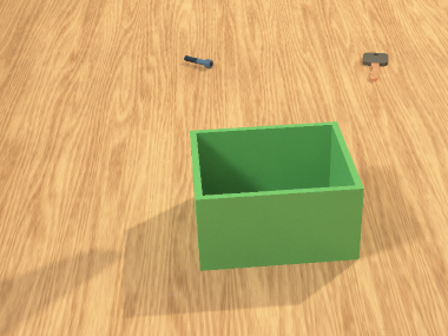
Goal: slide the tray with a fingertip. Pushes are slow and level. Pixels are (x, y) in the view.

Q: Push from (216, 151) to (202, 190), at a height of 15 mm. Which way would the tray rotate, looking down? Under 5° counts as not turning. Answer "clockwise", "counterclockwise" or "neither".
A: counterclockwise
